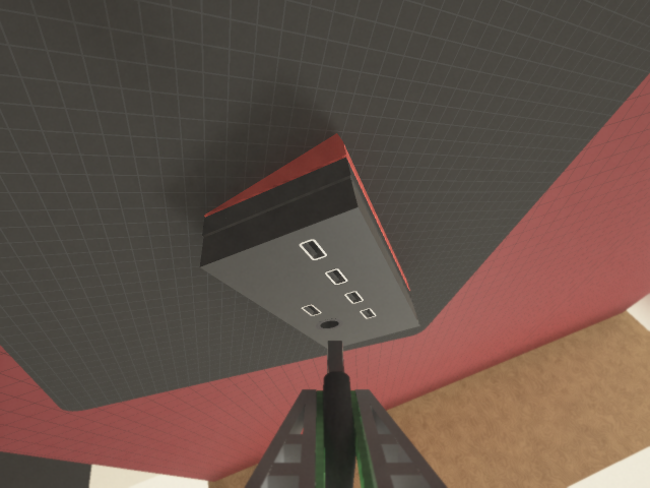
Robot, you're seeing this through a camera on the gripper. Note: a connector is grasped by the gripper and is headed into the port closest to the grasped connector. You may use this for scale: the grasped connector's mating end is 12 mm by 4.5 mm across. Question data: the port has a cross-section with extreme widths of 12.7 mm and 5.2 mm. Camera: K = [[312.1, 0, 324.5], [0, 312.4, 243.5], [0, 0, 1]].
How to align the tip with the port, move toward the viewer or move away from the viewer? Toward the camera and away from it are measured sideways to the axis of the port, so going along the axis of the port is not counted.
away
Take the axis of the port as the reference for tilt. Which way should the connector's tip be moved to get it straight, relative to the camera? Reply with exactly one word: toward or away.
toward
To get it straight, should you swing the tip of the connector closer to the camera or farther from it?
closer
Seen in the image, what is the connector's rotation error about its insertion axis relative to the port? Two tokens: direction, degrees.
clockwise 26
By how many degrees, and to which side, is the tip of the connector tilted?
5° to the right
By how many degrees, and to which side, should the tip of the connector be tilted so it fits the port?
5° to the left
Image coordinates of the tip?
(334, 351)
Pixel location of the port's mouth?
(313, 250)
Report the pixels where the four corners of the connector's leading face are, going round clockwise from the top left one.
(327, 339), (342, 340), (340, 363), (326, 363)
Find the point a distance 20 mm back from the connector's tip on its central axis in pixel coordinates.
(336, 417)
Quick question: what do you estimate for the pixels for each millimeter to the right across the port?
2.4
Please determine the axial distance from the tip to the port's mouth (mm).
43.3
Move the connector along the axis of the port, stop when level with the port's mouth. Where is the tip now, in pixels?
(318, 242)
